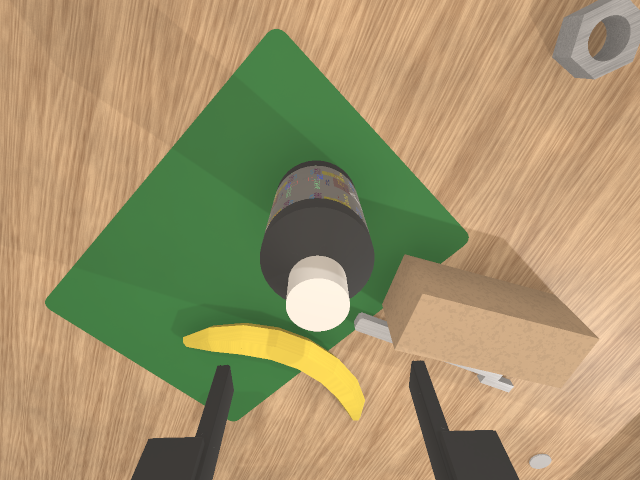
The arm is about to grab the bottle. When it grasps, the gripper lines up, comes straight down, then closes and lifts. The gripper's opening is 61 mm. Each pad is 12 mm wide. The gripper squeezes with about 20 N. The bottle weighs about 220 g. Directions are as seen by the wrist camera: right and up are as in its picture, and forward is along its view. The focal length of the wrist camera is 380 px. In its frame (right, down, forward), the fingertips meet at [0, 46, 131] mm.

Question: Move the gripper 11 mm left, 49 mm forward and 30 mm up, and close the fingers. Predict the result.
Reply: It's held firmly, and lifts cleanly.

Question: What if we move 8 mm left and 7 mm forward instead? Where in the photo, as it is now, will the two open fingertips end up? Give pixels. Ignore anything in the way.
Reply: [214, 369] and [382, 365]

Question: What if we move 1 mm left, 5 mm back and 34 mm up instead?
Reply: [225, 280] and [408, 276]

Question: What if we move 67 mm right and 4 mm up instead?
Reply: [426, 365] and [602, 361]

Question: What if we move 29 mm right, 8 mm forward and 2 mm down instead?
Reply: [316, 373] and [482, 370]
